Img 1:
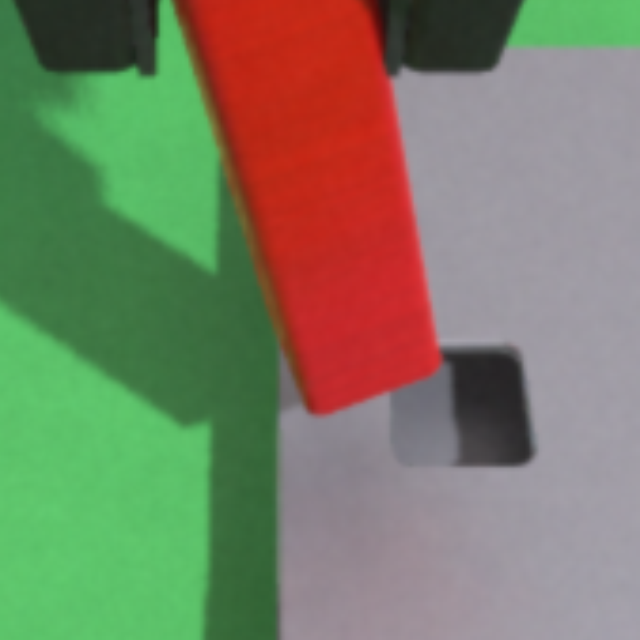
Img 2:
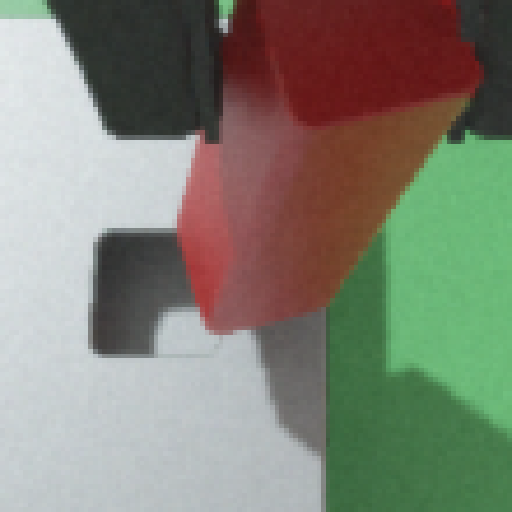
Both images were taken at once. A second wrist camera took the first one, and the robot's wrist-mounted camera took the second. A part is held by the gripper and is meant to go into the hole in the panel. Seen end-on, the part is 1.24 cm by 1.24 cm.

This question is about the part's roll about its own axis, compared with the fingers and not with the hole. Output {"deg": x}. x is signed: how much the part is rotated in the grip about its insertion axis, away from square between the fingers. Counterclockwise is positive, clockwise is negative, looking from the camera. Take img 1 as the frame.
{"deg": 18}

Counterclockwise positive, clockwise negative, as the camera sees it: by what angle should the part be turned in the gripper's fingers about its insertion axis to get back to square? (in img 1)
-18°

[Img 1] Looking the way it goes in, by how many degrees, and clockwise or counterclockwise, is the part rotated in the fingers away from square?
It's rotated 18° counterclockwise away from square.

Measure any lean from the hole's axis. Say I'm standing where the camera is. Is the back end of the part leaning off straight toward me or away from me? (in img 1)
Toward

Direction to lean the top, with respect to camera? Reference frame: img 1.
Away from the camera.

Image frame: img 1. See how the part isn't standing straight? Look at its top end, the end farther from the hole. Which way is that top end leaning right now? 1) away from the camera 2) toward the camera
2

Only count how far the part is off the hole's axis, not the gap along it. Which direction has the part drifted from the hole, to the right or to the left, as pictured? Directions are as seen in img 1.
It has drifted to the left.

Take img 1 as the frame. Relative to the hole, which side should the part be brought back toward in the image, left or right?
Right

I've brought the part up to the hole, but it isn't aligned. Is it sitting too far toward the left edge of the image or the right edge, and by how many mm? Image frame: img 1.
The left edge, 10 mm

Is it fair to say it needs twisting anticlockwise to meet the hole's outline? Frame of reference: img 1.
No

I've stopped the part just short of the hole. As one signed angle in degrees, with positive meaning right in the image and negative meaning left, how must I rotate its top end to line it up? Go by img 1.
10°

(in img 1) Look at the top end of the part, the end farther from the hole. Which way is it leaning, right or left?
Left

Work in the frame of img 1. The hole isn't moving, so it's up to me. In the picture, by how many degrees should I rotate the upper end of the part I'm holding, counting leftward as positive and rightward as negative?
-10°

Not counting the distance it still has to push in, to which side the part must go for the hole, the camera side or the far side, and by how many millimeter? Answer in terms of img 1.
To the far side, 2 mm.

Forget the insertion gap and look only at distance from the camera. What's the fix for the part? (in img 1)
Move it away from the camera.
